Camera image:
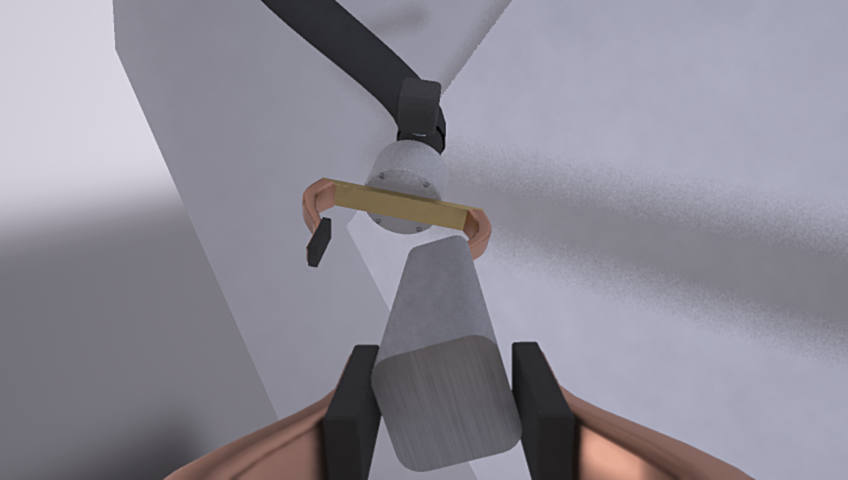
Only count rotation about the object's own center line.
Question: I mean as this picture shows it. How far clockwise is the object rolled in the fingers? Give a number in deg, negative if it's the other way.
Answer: -15
